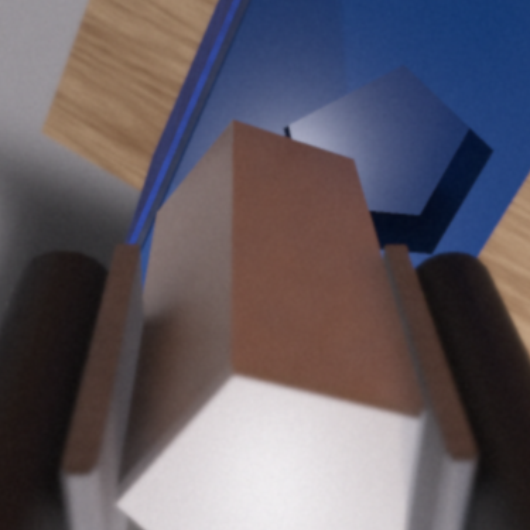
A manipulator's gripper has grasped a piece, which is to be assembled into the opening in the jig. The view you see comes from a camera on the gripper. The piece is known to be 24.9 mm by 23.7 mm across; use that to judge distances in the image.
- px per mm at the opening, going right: 7.9
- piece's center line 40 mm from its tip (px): (278, 429)
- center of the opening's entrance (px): (385, 171)

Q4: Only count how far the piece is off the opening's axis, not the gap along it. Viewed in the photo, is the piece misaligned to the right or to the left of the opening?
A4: Left

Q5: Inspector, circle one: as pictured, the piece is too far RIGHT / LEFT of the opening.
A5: Left
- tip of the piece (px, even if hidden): (264, 211)
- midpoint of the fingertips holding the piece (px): (262, 314)
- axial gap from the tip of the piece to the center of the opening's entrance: 1.9 mm

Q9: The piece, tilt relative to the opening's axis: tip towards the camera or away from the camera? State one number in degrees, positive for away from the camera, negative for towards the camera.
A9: -1
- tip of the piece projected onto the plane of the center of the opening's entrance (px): (265, 204)

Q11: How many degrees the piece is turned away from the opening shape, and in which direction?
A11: 22° counterclockwise

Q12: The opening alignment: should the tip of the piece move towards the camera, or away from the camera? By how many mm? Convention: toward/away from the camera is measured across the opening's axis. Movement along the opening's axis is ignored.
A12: towards, 2.7 mm
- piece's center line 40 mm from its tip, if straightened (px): (260, 425)
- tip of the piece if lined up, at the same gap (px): (386, 177)
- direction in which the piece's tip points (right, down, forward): [-0.14, -0.47, 0.87]
